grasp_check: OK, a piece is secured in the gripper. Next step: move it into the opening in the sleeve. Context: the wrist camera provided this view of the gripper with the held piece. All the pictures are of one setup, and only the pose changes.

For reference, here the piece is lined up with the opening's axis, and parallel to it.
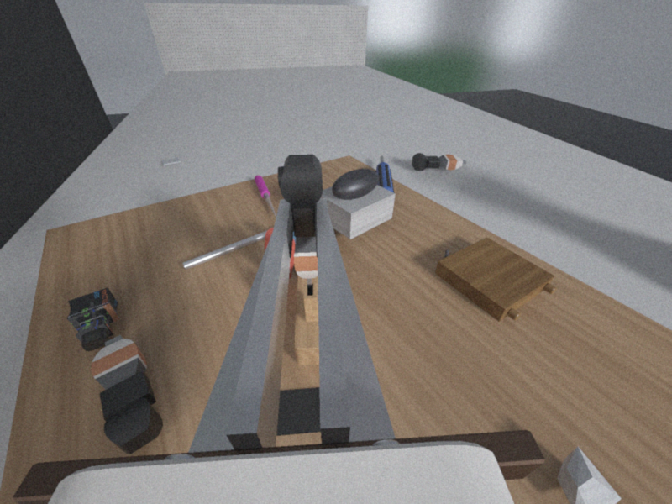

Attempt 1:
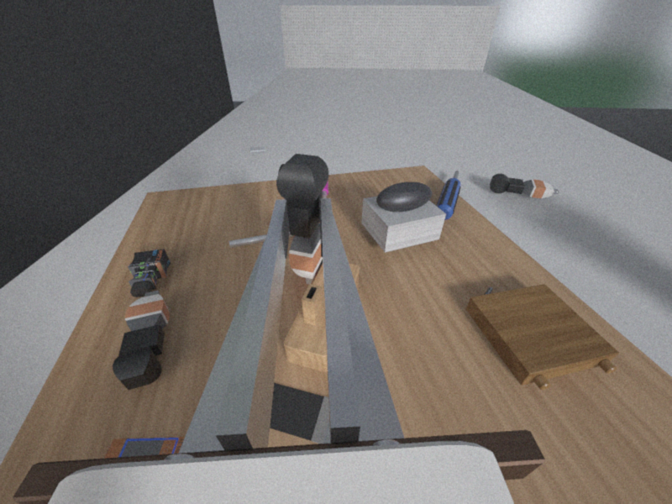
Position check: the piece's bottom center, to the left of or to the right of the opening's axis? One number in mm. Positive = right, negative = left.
0
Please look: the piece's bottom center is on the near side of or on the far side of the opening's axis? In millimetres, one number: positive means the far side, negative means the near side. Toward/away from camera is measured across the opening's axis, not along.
0
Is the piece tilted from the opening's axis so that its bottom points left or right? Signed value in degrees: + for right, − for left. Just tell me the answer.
0
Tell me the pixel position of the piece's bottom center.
(310, 279)
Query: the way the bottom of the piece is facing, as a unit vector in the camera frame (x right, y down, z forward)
[0.00, 0.78, 0.63]

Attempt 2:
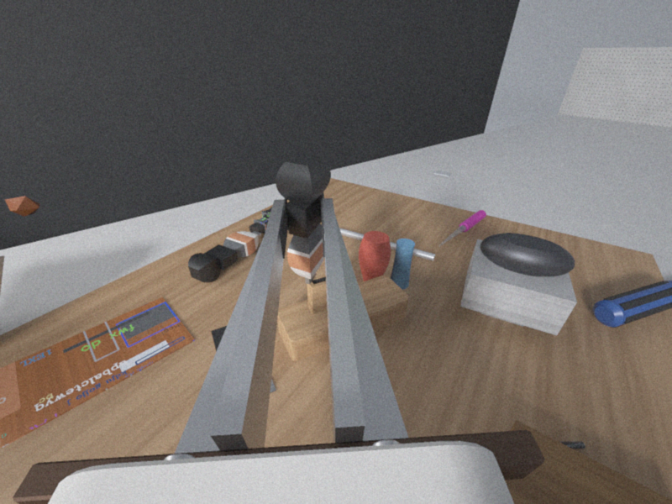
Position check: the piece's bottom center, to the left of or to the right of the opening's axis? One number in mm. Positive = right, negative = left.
-5
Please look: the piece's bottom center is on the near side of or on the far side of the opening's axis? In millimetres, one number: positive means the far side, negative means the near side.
-1
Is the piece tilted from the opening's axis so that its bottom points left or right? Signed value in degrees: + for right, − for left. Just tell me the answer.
1
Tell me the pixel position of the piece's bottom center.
(310, 279)
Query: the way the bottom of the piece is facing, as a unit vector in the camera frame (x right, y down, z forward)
[0.00, 0.78, 0.62]
